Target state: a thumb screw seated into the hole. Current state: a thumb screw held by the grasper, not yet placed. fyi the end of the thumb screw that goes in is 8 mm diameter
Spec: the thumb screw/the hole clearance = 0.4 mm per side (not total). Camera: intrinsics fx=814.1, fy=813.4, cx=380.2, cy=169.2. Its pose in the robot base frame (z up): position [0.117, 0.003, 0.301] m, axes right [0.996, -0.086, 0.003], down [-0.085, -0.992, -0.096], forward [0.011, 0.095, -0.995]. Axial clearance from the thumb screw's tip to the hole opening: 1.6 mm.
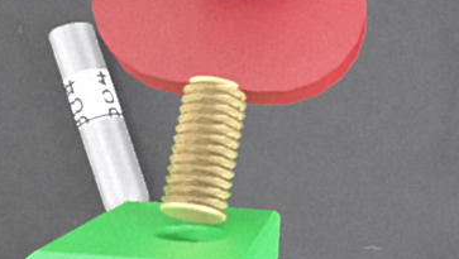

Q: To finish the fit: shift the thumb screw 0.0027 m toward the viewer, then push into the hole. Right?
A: Not yet. Swing the thumb screw's rear end 8 degrees to the left and 23 degrees toward the viewer, pivoting on its leading end. Then make that move, and push it straight in.
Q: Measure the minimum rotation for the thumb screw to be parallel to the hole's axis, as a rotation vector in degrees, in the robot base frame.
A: [24, -4, 3]
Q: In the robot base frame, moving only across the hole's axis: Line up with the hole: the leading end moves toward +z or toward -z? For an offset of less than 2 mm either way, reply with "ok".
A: +z
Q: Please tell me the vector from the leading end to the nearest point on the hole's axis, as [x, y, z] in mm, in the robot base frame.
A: [0.3, -0.7, 2.6]
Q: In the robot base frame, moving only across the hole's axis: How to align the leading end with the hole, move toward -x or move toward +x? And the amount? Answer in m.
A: +x, 0.0003 m
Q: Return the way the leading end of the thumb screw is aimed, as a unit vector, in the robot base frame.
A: [-0.20, -0.96, 0.19]
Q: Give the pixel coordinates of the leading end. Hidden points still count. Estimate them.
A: (192, 215)
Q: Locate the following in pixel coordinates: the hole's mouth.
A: (190, 233)
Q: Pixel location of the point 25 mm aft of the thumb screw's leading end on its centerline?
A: (228, 26)
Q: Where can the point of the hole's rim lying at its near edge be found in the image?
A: (189, 242)
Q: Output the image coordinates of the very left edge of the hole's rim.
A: (151, 232)
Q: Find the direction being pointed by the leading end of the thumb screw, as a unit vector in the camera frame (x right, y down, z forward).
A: [-0.12, 0.95, -0.28]
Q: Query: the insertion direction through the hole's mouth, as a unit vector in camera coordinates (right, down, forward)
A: [-0.07, 0.99, 0.13]
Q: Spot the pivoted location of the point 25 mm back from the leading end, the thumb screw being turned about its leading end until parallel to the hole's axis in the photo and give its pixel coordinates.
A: (202, 2)
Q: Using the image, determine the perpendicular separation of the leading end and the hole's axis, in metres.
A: 0.0027 m
